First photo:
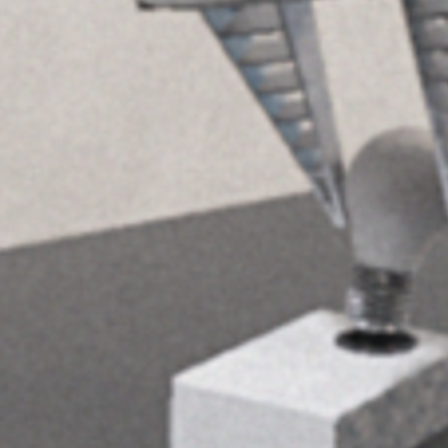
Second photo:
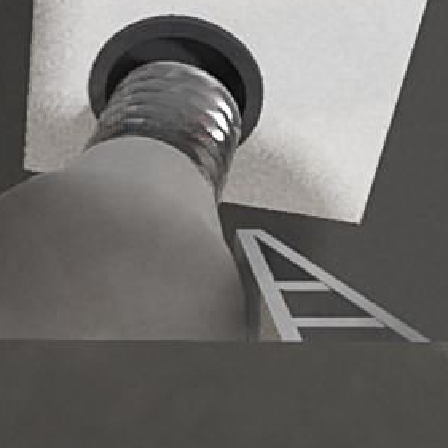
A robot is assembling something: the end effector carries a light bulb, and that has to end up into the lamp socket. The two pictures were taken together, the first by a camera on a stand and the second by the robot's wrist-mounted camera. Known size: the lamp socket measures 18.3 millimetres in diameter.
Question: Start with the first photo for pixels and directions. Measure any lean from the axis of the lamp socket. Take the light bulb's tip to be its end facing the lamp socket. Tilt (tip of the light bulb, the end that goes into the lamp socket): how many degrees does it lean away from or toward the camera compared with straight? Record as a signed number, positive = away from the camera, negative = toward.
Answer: 3°
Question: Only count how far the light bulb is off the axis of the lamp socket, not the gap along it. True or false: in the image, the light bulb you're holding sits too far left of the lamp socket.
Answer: True
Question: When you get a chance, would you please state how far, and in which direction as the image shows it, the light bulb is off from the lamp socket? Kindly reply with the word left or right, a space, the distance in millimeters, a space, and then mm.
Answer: left 0.8 mm
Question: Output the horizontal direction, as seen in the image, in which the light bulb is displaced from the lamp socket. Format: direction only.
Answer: left
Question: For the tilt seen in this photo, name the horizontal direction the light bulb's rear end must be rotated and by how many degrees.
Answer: Left, 8°
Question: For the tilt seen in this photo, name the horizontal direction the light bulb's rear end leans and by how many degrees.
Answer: Right, 8°
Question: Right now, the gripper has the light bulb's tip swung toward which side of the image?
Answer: Left
